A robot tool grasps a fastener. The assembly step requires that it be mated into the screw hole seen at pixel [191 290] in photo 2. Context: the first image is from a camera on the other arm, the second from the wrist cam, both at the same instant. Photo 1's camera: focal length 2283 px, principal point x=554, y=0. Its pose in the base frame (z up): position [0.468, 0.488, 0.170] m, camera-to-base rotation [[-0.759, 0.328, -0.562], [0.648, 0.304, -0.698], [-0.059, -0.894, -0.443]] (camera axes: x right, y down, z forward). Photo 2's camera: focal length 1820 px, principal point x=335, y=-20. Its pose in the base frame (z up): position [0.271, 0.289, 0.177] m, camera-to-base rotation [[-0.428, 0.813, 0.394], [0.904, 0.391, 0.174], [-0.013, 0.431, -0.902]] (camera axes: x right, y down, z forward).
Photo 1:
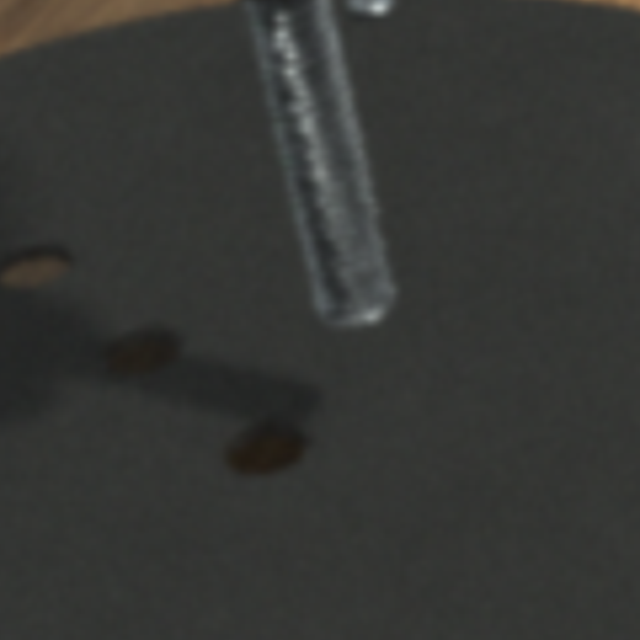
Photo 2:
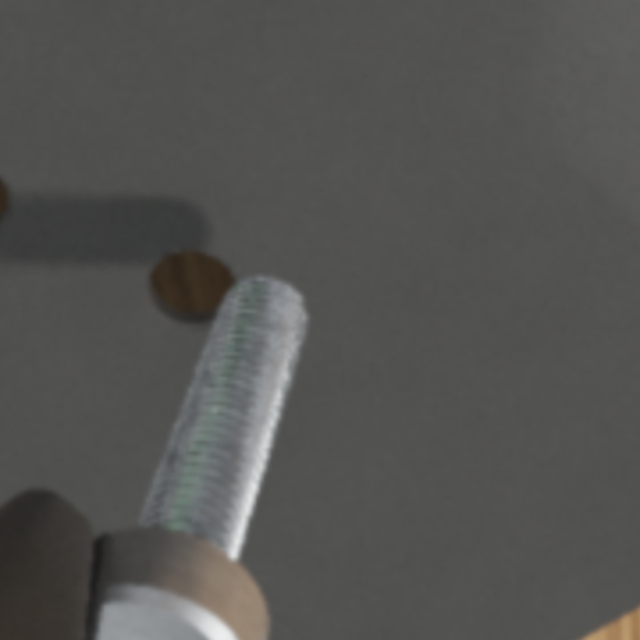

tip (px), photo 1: x=357, y=308
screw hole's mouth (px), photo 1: x=264, y=444
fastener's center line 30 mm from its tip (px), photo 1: x=295, y=35
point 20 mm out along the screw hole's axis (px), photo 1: x=241, y=279
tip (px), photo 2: x=265, y=311
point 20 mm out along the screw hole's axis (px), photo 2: x=172, y=421
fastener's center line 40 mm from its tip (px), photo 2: x=160, y=622
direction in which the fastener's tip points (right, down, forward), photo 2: [0.15, -0.39, 0.91]
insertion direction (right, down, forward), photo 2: [0.01, -0.43, 0.90]
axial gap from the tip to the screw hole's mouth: 1.4 cm
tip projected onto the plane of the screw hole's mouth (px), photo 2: x=272, y=228
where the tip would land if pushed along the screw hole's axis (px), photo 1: x=369, y=418

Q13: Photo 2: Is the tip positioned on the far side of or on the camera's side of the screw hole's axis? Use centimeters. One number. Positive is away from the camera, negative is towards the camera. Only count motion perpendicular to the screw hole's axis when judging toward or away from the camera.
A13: -0.8

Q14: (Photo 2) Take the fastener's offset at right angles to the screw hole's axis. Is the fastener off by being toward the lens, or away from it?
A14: Toward the lens, 8 mm.

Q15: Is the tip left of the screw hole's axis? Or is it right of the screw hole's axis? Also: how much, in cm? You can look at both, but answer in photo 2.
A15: right, 0.7 cm

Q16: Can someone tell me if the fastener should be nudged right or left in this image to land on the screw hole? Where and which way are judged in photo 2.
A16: It should be nudged left.

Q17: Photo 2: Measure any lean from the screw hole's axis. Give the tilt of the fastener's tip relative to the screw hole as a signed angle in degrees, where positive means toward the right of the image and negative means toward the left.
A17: +8°

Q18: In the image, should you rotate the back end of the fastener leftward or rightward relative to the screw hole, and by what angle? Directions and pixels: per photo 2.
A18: Rightward, 8°

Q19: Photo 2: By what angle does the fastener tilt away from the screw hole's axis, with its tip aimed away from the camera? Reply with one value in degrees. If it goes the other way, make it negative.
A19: 2

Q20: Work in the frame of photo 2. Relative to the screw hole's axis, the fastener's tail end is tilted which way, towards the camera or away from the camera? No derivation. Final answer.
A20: towards
